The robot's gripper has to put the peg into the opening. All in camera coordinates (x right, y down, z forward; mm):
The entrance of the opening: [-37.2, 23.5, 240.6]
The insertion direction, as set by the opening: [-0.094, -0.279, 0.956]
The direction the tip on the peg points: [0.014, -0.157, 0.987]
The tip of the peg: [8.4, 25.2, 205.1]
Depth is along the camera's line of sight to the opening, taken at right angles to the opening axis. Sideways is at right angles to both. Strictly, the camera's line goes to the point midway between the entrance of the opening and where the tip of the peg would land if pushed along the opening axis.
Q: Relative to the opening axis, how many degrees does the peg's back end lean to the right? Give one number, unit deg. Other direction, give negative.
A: -6
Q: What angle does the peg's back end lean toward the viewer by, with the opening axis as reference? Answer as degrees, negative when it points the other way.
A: 8
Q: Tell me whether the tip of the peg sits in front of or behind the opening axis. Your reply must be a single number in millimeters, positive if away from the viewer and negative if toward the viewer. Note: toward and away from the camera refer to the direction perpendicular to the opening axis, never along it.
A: -5.7
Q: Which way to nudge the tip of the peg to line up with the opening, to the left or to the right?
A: Left
